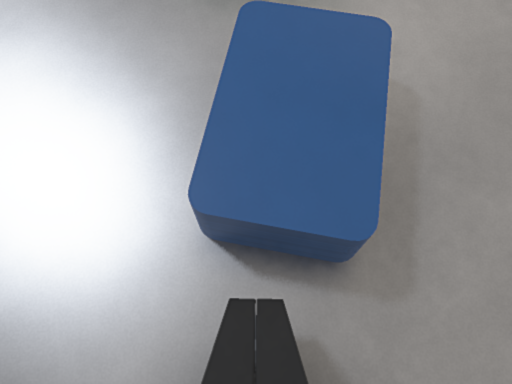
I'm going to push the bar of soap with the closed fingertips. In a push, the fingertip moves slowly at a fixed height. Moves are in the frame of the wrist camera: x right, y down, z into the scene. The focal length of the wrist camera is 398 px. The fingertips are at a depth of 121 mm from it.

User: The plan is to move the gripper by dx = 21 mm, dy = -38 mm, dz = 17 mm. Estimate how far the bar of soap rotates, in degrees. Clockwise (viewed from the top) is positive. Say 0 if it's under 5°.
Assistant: -12

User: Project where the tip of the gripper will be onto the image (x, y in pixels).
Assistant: [316, 203]
